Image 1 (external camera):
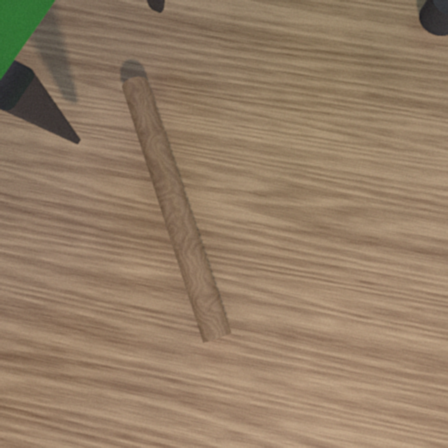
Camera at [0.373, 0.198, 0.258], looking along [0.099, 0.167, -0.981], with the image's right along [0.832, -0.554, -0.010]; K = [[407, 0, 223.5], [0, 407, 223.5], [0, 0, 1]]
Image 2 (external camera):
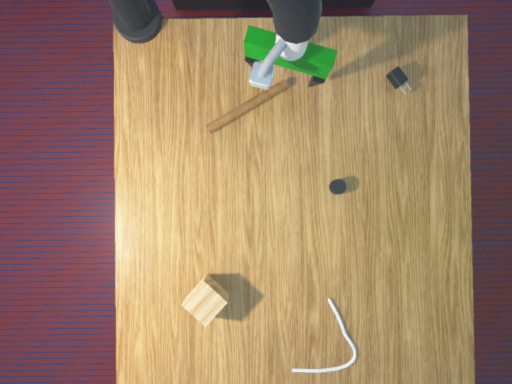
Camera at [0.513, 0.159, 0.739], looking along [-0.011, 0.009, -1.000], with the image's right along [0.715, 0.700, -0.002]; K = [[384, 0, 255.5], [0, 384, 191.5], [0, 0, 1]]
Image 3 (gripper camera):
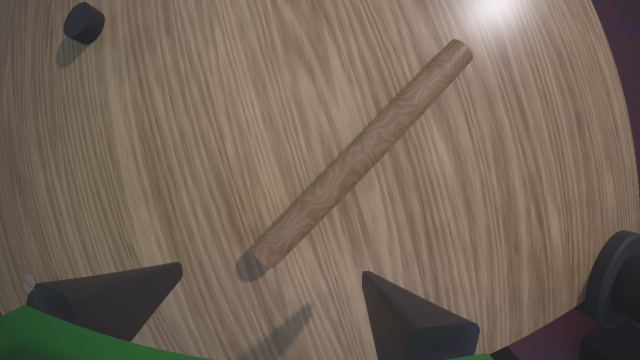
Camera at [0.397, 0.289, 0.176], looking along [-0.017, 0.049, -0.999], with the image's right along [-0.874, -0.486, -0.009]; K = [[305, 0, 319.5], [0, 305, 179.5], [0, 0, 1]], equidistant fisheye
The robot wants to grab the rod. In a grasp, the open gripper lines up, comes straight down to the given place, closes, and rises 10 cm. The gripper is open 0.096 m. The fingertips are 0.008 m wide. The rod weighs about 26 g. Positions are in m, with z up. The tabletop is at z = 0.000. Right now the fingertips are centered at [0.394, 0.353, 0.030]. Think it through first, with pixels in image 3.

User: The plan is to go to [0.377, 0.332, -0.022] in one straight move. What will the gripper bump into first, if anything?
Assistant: Path of the gripper's tip: [267, 276] to [317, 235]
Height above the table: 0.030 m to -0.022 m
After 0.034 m, a finger hits the table at [379, 246].
Answer: The table
